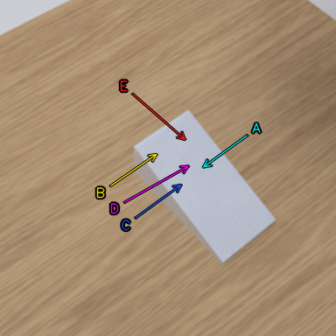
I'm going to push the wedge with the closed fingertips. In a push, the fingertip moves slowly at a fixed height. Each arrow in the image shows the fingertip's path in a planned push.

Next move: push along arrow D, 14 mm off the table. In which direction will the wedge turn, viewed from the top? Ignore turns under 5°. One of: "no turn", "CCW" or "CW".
CW
